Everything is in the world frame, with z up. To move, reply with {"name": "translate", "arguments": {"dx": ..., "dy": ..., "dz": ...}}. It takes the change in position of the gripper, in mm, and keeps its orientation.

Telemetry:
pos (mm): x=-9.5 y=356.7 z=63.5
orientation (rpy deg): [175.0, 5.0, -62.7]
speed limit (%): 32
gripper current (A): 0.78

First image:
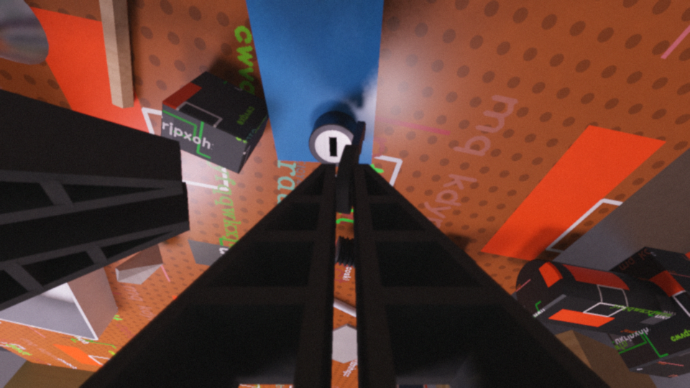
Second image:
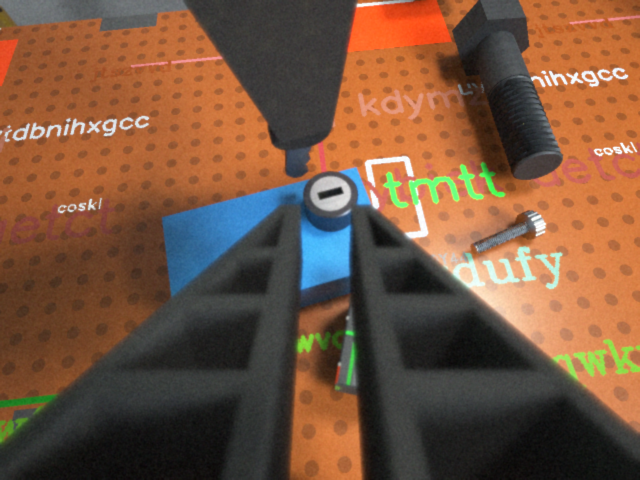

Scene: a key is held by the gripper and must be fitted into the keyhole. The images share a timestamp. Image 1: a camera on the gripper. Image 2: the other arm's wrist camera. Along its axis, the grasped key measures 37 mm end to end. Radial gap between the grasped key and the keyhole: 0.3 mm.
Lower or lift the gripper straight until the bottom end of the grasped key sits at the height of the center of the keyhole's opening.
{"name": "translate", "arguments": {"dx": 0.0, "dy": 0.0, "dz": -0.4}}

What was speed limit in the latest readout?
32%
